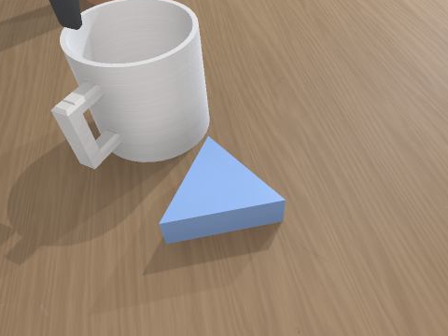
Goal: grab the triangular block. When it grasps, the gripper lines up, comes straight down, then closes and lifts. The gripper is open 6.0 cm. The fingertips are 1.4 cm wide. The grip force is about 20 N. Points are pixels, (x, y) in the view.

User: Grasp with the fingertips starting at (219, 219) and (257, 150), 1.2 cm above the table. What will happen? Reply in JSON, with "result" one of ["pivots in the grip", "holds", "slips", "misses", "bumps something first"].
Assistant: {"result": "bumps something first"}
